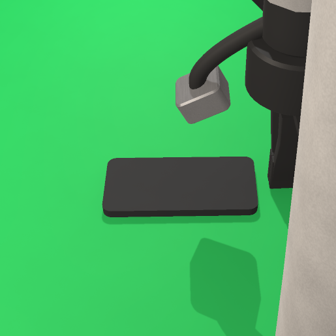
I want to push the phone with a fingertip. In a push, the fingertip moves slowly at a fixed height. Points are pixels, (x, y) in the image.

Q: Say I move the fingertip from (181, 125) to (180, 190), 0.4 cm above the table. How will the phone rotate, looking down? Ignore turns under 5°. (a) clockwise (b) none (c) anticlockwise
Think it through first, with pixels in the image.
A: In the image, it goes mostly down.
The center of mass is at (180, 185).
The push's line passes through the center of mass.
Pushing down, through the center of mass, slides it with almost no turn.
Answer: b
